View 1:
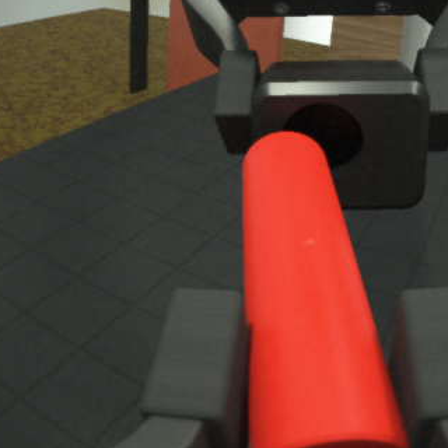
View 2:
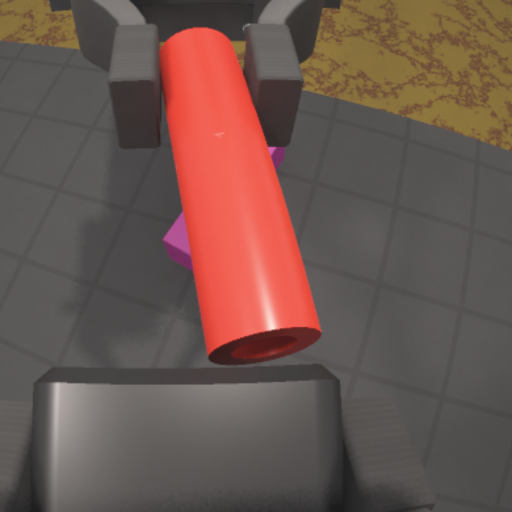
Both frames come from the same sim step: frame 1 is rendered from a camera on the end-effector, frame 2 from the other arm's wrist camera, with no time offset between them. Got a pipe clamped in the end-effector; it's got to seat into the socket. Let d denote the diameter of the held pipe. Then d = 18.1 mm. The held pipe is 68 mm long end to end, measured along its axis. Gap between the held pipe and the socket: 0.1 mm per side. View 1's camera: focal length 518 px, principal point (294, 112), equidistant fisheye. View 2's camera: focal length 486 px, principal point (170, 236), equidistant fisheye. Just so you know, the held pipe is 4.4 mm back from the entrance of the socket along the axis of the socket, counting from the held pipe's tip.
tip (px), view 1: (284, 169)
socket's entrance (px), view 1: (321, 143)
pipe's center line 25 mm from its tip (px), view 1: (296, 243)
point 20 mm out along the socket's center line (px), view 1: (322, 180)
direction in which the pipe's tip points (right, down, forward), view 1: [-0.09, -0.41, 0.91]
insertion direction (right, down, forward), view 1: [0.05, -0.28, 0.96]
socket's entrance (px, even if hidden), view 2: (216, 375)
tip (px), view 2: (265, 348)
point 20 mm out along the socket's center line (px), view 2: (213, 244)
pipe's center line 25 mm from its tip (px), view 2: (235, 213)
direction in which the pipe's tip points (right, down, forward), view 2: [0.13, 0.86, -0.50]
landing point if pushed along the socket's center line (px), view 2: (266, 376)
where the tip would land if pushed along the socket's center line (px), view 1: (286, 162)
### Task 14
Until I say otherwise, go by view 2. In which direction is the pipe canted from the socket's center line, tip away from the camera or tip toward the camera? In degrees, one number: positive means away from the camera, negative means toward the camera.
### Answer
-8
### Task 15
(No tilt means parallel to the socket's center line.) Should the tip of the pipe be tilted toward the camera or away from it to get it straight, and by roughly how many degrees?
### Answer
Away from the camera, 8°
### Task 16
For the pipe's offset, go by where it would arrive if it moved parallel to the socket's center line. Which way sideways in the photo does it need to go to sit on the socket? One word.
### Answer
left
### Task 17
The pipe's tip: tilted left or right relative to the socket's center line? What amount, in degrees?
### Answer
9° right
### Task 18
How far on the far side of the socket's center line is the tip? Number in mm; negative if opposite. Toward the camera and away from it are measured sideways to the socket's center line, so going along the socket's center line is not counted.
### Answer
+5.2
